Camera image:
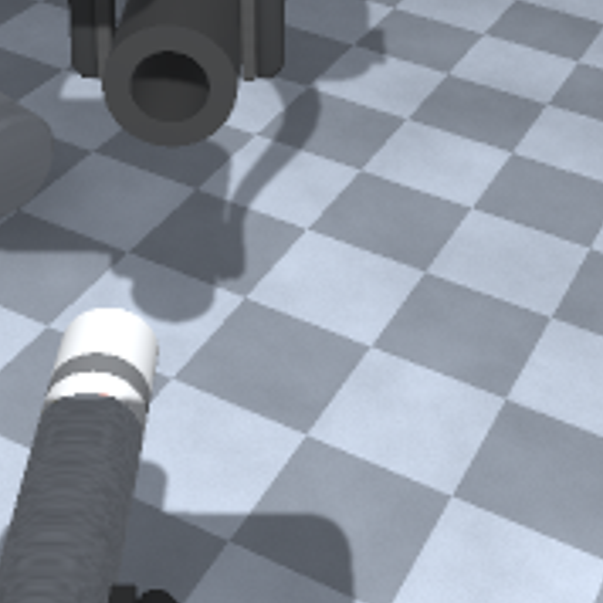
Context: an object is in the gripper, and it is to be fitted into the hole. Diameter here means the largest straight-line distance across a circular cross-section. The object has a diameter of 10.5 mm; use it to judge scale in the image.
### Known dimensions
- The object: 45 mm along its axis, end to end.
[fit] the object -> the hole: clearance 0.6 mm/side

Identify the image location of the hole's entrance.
[169, 87]
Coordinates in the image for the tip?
[110, 346]
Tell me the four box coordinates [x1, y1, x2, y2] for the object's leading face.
[63, 307, 157, 384]
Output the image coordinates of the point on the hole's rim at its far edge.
[161, 121]
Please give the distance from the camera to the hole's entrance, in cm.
21.5 cm
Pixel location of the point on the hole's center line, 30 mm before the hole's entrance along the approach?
[145, 194]
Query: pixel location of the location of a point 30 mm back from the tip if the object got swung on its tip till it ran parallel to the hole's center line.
[61, 559]
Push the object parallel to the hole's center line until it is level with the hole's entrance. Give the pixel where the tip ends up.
[169, 87]
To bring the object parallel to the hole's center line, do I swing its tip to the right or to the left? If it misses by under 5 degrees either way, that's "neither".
neither
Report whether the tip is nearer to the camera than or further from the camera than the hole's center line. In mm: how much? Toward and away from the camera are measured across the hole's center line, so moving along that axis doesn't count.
0.0 mm
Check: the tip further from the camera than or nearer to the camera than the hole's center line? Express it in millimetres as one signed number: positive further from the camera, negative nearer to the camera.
0.0
